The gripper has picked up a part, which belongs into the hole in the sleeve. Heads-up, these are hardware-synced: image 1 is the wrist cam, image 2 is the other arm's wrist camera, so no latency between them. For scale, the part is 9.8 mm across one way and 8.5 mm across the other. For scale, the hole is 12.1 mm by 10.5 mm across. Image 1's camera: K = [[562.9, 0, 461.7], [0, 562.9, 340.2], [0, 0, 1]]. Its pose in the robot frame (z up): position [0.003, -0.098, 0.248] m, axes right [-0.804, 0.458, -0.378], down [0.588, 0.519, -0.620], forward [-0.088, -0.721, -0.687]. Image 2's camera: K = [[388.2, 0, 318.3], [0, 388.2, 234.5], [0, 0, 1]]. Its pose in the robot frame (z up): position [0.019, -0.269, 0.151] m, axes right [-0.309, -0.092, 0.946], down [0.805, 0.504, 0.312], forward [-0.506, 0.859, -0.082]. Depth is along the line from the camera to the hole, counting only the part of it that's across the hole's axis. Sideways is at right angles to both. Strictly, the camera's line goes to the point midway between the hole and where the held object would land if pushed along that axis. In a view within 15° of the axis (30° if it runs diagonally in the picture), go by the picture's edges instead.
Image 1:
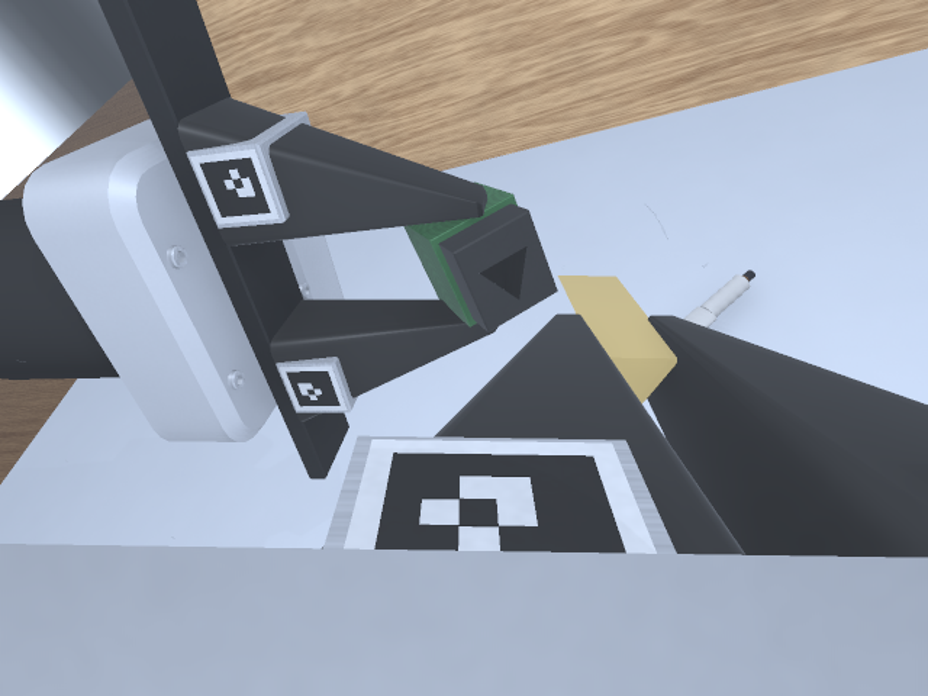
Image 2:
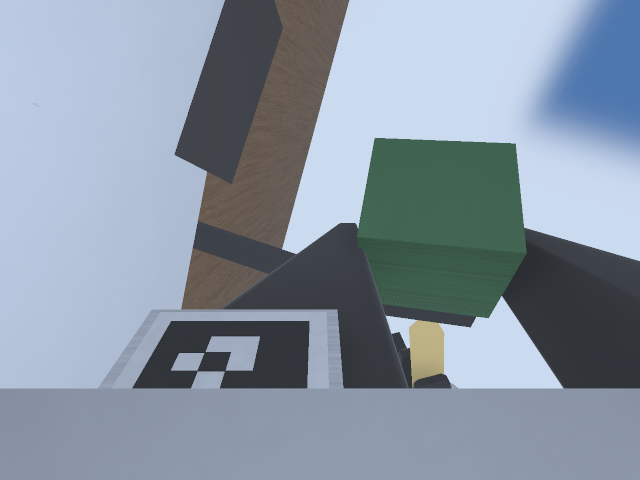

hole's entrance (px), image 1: [508, 273]
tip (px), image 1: [585, 291]
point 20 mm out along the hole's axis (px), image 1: [554, 301]
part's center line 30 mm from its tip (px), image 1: [632, 374]
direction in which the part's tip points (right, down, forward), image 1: [0.01, -0.42, 0.91]
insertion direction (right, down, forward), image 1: [-0.36, -0.36, 0.86]
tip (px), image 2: [427, 322]
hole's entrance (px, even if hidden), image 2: [422, 282]
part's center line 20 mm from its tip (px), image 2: [428, 366]
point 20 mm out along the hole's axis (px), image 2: [415, 316]
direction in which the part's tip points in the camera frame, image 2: [-0.17, -0.82, -0.55]
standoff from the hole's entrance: 28.8 mm
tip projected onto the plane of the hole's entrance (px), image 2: [440, 275]
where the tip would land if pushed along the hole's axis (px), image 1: [511, 253]

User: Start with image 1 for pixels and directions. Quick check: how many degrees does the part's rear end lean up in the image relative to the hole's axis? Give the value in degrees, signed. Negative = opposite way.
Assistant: -12

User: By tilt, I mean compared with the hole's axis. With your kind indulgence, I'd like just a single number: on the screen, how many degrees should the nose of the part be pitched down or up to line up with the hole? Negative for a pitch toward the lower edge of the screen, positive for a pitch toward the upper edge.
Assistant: -12°

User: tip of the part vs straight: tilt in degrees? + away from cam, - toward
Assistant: +18°

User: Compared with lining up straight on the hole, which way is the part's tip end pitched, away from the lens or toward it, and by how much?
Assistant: Away from the lens, 18°

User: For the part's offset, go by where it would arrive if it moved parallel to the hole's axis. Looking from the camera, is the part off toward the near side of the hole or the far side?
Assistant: Near side

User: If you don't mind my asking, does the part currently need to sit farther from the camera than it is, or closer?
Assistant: farther

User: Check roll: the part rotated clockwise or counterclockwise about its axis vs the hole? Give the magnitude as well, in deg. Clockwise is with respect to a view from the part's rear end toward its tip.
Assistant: clockwise, 25 degrees

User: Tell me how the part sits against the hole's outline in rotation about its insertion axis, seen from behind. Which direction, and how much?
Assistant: Clockwise, 25 degrees

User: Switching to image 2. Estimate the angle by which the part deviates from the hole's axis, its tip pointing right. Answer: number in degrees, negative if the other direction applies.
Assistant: -10

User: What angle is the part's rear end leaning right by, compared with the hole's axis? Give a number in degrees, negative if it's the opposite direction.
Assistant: +10
